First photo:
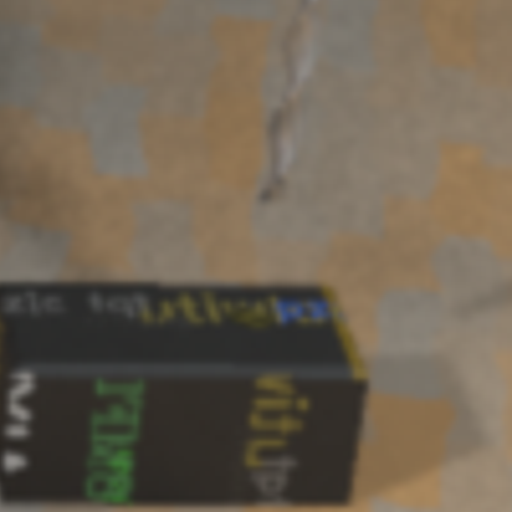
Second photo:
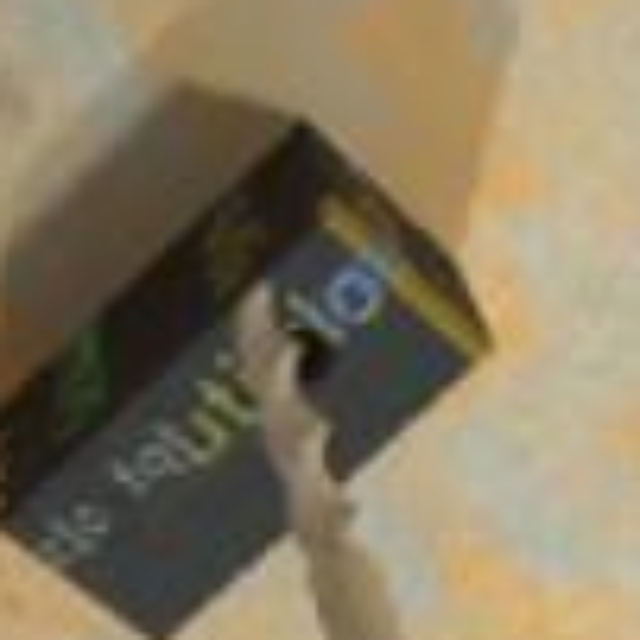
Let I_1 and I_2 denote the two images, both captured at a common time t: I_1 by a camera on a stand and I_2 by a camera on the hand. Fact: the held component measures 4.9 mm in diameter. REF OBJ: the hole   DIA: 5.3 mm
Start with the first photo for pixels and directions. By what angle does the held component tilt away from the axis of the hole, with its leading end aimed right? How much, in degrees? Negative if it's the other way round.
-2.3

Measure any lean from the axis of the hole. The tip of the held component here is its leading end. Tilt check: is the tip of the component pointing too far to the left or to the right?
left

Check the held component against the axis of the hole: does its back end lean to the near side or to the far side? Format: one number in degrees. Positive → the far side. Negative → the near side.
-1.2

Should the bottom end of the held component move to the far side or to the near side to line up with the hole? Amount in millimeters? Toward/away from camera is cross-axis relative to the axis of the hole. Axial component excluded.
12.1 mm to the near side

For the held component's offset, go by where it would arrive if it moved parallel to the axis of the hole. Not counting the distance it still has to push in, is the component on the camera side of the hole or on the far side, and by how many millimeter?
On the far side, 12.1 mm.

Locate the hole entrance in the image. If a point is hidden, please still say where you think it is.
(251, 315)

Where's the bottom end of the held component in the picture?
(274, 197)

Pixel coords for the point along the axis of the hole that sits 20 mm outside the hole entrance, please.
(270, 176)

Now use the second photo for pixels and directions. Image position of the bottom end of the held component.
(253, 305)

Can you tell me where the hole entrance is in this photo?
(301, 356)

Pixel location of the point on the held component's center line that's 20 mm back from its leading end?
(293, 423)

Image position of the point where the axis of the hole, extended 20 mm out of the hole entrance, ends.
(331, 470)

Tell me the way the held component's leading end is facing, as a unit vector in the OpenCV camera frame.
[-0.21, -0.46, 0.86]

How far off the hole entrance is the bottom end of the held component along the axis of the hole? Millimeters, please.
10.8 mm

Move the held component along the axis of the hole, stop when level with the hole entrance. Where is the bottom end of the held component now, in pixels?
(240, 251)

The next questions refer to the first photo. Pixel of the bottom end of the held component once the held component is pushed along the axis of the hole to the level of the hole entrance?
(264, 271)

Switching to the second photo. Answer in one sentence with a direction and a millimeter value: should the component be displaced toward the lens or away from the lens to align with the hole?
It should be displaced 11.8 mm away from the lens.

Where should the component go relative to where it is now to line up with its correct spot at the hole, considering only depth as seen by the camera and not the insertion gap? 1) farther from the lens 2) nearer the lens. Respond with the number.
1
